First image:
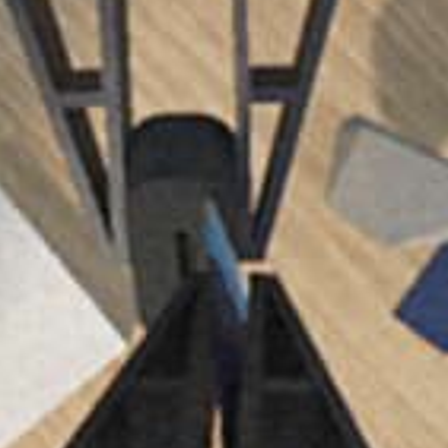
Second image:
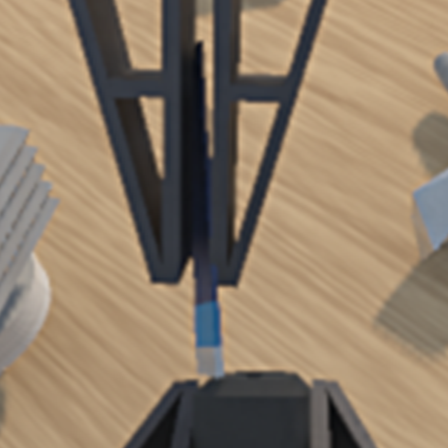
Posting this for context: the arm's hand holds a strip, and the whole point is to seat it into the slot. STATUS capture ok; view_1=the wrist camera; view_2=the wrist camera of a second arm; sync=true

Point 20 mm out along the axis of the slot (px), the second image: [252, 240]
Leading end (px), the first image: [224, 240]
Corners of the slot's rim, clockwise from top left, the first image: [175, 231], [193, 231], [199, 314], [183, 314]
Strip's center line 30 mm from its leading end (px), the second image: [198, 162]
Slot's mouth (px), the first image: [188, 274]
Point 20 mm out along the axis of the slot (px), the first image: [185, 387]
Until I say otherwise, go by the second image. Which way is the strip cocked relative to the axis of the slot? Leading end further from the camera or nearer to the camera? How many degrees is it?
0°
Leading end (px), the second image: [209, 375]
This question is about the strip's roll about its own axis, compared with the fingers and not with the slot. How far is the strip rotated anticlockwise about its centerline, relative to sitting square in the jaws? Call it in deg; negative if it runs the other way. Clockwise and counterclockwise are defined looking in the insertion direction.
13
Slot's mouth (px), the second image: [252, 374]
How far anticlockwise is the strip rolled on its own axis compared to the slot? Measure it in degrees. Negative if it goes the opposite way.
13
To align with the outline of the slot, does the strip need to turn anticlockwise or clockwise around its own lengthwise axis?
Clockwise
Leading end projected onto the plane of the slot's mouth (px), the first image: [224, 239]
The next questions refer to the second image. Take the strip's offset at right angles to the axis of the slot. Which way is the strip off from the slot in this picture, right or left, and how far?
Left, 6.1 mm
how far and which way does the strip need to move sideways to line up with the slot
6.1 mm right
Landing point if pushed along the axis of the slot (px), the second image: [209, 376]
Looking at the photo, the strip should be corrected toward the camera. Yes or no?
No
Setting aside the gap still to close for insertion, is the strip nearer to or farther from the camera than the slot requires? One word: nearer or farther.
nearer
